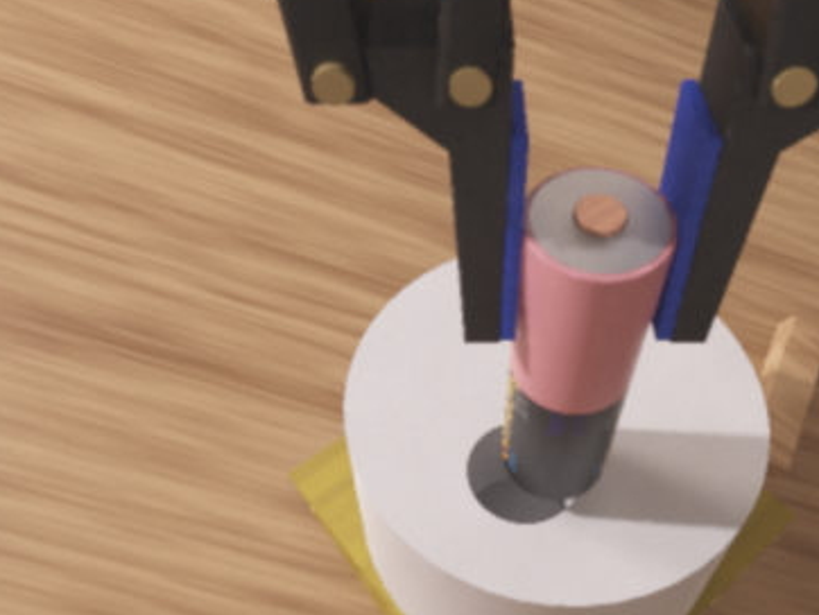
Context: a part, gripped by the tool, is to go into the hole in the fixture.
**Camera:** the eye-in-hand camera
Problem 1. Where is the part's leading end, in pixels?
[553, 452]
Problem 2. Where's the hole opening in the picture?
[522, 470]
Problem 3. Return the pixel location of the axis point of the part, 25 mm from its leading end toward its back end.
[565, 389]
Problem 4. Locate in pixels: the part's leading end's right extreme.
[605, 461]
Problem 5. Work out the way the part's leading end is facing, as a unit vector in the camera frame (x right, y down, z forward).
[0.00, 0.60, 0.80]
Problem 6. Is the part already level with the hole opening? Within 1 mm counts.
No
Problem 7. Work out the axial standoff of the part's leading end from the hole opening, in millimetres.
7.4
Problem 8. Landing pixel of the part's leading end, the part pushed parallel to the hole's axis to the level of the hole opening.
[550, 470]
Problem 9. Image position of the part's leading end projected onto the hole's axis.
[525, 453]
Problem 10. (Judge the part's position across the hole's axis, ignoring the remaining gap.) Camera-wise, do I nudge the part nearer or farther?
nearer
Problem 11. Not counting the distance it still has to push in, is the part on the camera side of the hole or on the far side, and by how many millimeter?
On the far side, 1.4 mm.
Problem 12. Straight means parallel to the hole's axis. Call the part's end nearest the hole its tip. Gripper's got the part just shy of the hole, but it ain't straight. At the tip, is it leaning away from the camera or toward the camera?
Away
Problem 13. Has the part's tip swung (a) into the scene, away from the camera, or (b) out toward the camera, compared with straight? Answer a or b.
a
